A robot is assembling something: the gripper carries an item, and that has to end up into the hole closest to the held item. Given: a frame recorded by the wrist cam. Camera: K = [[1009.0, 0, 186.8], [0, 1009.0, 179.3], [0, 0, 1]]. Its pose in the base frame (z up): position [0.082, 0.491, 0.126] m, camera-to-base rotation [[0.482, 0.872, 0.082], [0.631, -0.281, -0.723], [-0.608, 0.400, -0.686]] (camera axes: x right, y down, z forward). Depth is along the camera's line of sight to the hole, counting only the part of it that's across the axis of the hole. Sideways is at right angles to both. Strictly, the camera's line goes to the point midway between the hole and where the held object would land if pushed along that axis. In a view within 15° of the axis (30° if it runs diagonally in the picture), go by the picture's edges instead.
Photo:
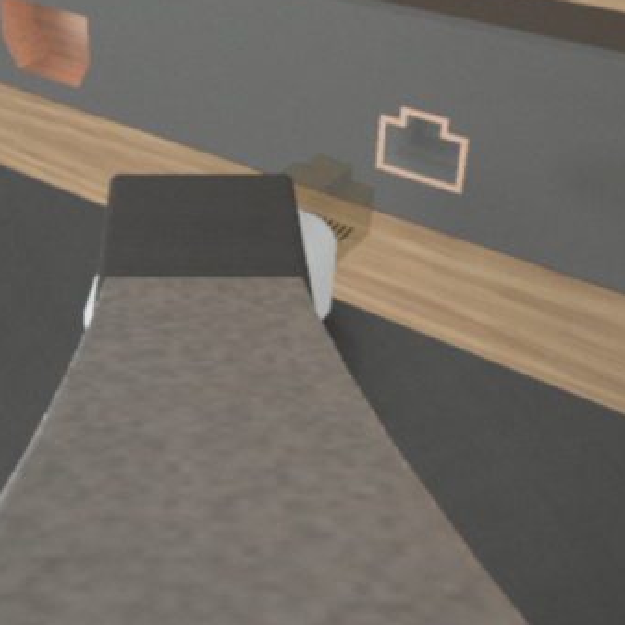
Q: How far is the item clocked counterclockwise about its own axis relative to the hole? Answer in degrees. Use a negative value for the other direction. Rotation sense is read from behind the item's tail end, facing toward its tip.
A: -1
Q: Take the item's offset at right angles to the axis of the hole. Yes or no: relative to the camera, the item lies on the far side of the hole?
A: No
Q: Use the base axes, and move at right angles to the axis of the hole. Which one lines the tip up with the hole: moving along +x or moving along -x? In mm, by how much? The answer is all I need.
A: +x, 5 mm
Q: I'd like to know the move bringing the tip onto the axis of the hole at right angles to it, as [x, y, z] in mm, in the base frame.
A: [4.6, -4.4, 0.0]
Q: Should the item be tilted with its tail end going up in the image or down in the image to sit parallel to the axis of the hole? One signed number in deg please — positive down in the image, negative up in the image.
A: 0
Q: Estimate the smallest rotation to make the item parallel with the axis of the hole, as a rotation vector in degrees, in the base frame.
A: [0, 0, 0]
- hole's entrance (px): (420, 153)
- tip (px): (333, 196)
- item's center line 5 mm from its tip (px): (312, 212)
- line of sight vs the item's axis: 40°
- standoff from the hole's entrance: 28 mm
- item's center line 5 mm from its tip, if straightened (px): (312, 212)
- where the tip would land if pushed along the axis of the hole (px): (430, 117)
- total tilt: 0°
